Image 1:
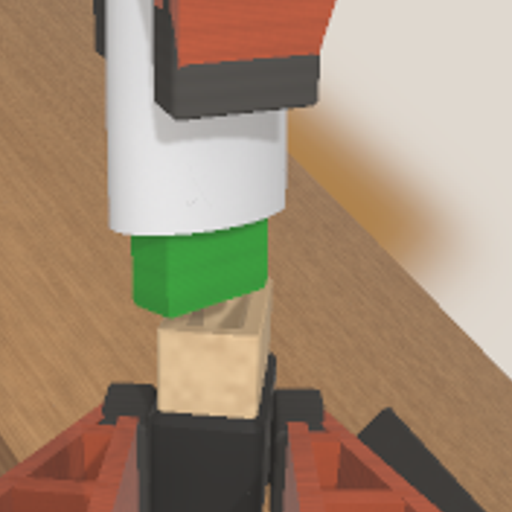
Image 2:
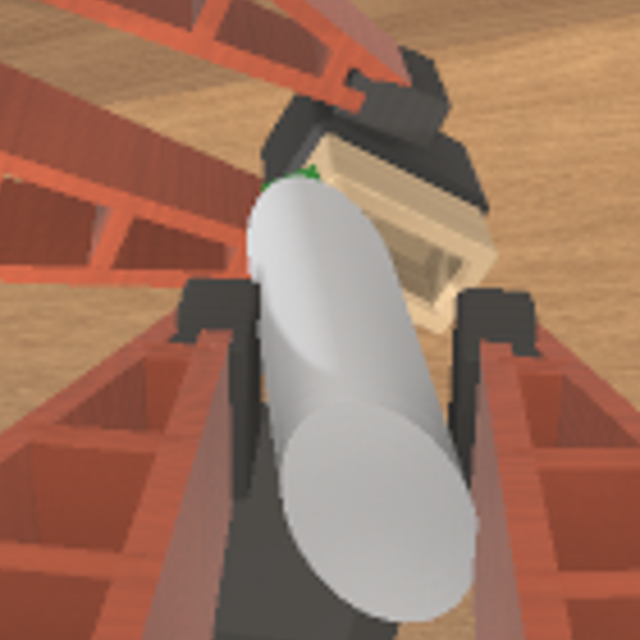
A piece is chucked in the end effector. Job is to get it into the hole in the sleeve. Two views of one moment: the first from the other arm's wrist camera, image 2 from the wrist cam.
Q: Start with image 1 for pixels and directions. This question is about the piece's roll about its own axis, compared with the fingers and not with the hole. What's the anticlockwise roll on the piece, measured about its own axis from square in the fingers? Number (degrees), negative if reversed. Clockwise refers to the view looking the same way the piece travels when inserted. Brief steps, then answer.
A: Across its leading end, its midline runs from (153, 312) to (246, 283)
Square in the fingers, that would run from (140, 305) to (260, 289)
So it's rolled about 22° anticlockwise
Answer: 22
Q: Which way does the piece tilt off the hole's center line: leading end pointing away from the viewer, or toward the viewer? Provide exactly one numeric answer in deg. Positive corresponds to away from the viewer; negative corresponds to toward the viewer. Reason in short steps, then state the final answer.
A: If it were straight, the piece would be seen about 69° from end-on
It's seen about 71° from end-on
Its rear end leans 71 - 69 = 2° away from the viewer, so its leading end points toward the viewer
Answer: -2
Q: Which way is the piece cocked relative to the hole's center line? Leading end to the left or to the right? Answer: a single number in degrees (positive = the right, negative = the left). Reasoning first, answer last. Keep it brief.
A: Leading end at (201, 297)
20 mm back along its center line: (201, 168)
If it were straight, that would be at (204, 168)
The difference has a component of 3.4 px to the left
At about 6.83 px/mm, that's 3.4 / 6.83 = 0.5 mm
Its rear end leans asin(0.5 / 20) = 1° that way, so its leading end points to the right
Answer: 1
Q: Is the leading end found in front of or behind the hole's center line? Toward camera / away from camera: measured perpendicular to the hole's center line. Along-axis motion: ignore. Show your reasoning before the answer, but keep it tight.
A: Image 1: leading end at (201, 297), hole at (219, 301)
Image 2: leading end at (314, 232), hole at (390, 258)
Let g be the gap along the axis, d the offset away from image 1's camera, and s the offset to the right in image 1
s ≈ -2.8 mm
In image 1 it looks 0.5 mm out along the axis: 0.93 g + 0.36 d = 0.5
In image 2 it looks -9.4 mm across the axis (right is positive): 0.81 d - 0.59 s = -9.4
Solving: g = 5.8 mm, d = -13.6 mm
Answer: in front
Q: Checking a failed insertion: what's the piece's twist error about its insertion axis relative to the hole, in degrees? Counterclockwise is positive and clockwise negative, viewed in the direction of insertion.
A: -38°
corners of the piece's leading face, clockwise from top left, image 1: (136, 306), (229, 277), (263, 288), (170, 319)
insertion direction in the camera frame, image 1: [-0.03, 0.97, 0.26]
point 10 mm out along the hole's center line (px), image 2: (398, 293)
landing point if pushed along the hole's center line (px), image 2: (312, 213)
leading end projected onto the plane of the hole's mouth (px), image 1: (201, 332)
